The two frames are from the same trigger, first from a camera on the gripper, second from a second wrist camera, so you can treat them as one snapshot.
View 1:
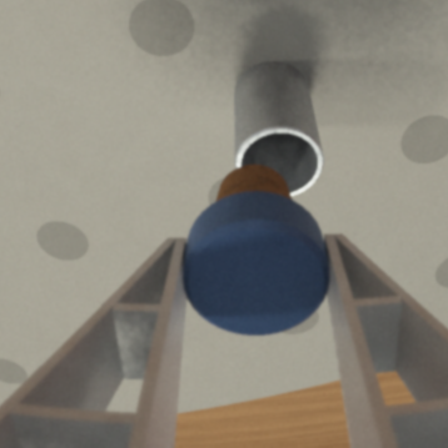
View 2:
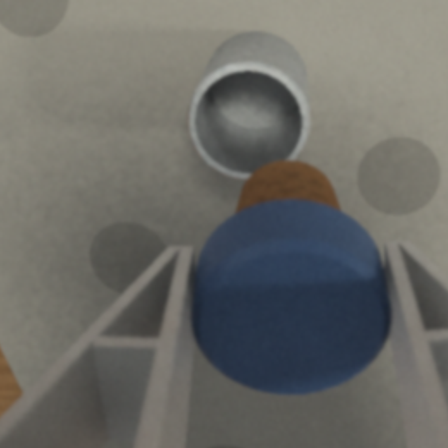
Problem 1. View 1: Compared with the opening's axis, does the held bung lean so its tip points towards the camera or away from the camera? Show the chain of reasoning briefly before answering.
Tip at (253, 195)
20 mm back along its center line: (255, 252)
If it were straight, that would be at (257, 268)
The difference has a component of 14.5 px towards the camera
At about 4.26 px/mm, that's 14.5 / 4.26 = 3.4 mm
Its tail end leans asin(3.4 / 20) = 10° that way, so its tip points away from the camera
So: Away

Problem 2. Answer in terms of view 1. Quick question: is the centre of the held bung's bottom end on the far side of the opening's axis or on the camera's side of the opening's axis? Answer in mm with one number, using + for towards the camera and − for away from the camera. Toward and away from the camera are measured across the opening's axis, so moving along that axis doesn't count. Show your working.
View 1: tip at (253, 195), opening at (279, 164)
View 2: tip at (287, 202), opening at (248, 122)
Let g be the gap along the axis, d the offset away from view 1's camera, and s the offset to the right in view 1
s ≈ -5.8 mm
In view 1 it looks 5.4 mm out along the axis: 0.59 g + 0.81 d + 0.03 s = 5.4
In view 2 it looks 10.0 mm out along the axis: 0.26 g - 0.93 d + 0.26 s = 10.0
Solving: g = 19.1 mm, d = -7.0 mm
So: +7.0
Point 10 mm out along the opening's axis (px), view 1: (282, 192)
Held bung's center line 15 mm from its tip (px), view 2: (289, 259)
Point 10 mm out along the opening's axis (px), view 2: (245, 139)
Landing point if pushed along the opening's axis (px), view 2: (288, 162)
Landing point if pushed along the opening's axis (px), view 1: (251, 140)

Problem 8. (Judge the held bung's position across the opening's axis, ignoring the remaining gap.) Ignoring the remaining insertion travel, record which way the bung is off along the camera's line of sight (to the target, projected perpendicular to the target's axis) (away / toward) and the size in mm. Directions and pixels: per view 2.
Away, 5.9 mm
